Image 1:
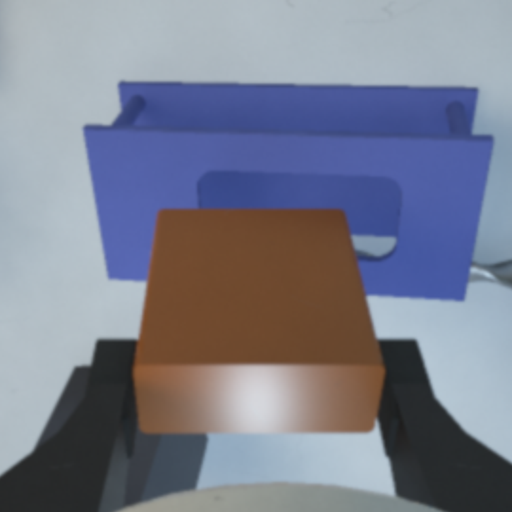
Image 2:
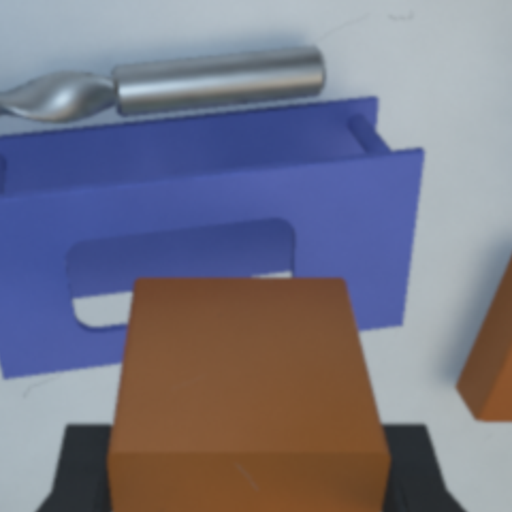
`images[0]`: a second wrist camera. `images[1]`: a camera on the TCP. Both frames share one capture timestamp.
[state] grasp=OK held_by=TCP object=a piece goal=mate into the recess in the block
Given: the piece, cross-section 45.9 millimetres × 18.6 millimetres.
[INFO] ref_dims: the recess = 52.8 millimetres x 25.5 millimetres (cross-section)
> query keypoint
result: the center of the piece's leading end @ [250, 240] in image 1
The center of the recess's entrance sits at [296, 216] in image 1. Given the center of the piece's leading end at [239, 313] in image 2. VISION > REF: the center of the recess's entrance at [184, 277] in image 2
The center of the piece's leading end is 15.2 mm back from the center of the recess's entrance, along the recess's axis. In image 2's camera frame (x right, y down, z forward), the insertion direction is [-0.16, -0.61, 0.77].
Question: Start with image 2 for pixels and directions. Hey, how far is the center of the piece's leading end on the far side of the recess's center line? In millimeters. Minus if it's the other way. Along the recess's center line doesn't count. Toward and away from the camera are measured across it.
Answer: 3
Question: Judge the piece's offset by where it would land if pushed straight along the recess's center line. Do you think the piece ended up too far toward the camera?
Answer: No
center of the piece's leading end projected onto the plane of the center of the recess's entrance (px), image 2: [227, 276]
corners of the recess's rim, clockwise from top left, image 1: [195, 169], [404, 177], [394, 262], [202, 252]
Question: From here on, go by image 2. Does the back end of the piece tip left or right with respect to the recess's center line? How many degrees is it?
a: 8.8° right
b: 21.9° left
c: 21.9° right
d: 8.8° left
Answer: d
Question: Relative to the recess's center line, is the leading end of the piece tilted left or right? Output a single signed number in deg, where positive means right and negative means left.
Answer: 8.8
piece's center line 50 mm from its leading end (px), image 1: [257, 384]
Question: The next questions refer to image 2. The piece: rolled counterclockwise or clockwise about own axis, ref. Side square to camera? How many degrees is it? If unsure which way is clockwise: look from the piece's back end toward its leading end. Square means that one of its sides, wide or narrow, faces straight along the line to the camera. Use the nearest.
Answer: clockwise, 3.3°
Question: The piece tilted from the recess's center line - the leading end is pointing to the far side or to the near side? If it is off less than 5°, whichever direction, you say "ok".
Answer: ok
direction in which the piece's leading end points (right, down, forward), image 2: [0.00, -0.60, 0.80]
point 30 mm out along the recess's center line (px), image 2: [203, 354]
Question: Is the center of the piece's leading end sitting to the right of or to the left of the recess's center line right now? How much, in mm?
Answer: right, 10 mm
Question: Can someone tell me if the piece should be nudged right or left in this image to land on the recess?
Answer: It should be nudged left.
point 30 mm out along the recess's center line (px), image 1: [285, 282]
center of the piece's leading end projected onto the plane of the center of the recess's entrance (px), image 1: [258, 210]
